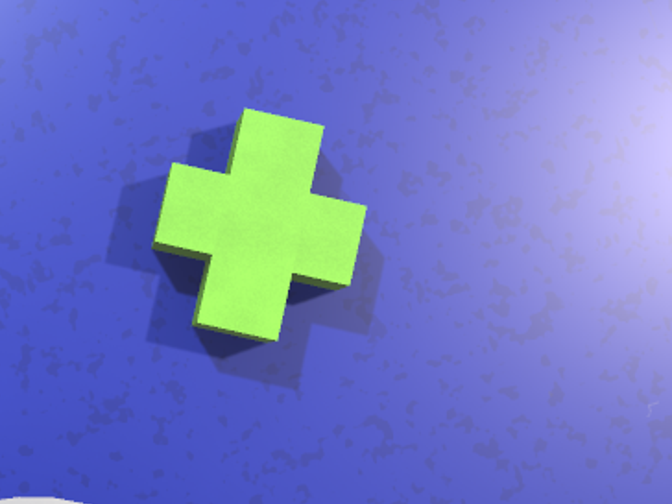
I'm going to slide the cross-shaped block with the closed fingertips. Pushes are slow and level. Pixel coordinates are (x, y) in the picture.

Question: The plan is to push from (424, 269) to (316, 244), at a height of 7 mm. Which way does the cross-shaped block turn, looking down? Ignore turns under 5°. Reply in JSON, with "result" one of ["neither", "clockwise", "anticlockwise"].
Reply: {"result": "neither"}
